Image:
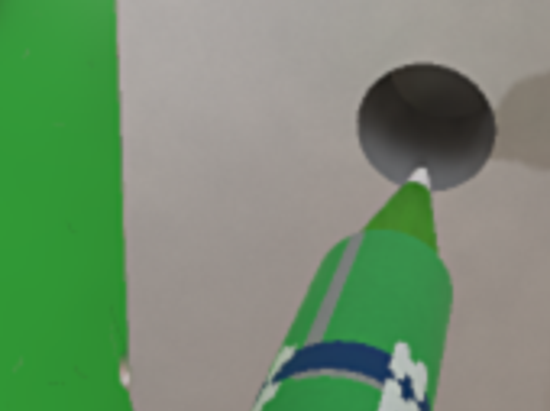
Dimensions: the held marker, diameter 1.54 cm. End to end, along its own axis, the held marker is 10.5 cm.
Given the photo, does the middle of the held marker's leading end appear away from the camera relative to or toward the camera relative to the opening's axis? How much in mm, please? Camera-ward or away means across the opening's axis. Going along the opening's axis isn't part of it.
Away, 4.0 mm
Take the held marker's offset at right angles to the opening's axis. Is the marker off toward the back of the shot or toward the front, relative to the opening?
Toward the back
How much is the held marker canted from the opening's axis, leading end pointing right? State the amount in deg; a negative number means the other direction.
1
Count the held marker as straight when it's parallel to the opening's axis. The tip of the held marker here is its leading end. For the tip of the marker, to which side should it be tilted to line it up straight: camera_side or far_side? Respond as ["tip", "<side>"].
["tip", "camera_side"]
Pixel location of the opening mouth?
[426, 129]
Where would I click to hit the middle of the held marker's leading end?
[421, 172]
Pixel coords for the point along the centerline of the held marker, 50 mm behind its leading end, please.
[356, 378]
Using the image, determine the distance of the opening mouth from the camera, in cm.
14.1 cm
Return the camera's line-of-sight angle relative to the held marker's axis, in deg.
24°
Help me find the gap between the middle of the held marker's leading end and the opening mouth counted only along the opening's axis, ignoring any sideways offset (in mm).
6.4 mm
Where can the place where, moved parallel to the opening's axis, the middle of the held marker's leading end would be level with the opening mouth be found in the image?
[427, 154]
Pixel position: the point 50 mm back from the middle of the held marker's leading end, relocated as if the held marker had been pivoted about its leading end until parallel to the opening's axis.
[357, 394]
